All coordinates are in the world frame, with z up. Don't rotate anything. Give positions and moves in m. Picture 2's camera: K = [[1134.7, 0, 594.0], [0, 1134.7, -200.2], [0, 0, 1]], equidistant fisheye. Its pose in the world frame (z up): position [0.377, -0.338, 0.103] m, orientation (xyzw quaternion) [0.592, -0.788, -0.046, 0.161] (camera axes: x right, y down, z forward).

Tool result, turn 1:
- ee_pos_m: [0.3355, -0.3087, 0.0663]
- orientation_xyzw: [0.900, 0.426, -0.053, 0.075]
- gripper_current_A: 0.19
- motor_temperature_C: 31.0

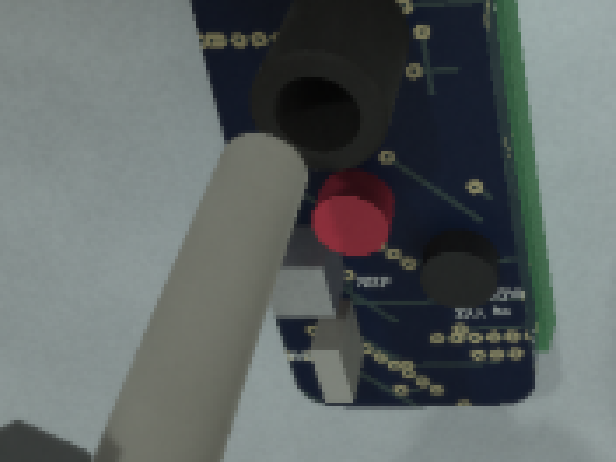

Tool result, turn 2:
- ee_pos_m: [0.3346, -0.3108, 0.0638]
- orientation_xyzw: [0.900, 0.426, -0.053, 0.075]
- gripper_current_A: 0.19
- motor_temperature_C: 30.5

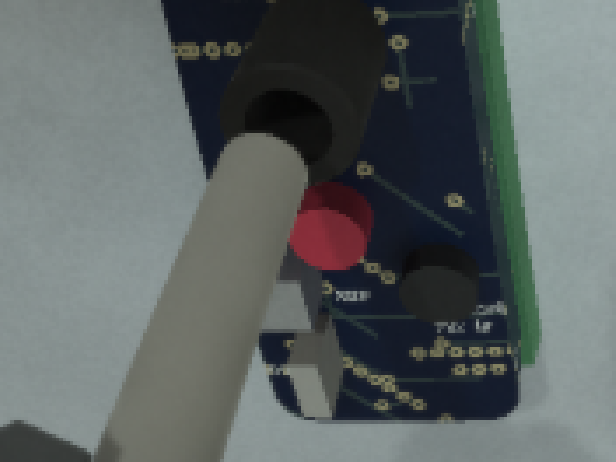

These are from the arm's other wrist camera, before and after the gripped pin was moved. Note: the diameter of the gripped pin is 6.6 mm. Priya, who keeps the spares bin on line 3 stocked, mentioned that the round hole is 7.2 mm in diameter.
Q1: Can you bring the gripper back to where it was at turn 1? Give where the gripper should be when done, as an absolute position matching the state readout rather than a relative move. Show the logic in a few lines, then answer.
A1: Now at [0.3346, -0.3108, 0.0638]
Move by [0.0009, 0.0021, 0.0025]
x: 0.3346 + 0.0009 = 0.3355
y: -0.3108 + 0.0021 = -0.3087
z: 0.0638 + 0.0025 = 0.0663
Final answer: [0.3355, -0.3087, 0.0663]

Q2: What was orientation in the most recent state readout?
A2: [0.900, 0.426, -0.053, 0.075]
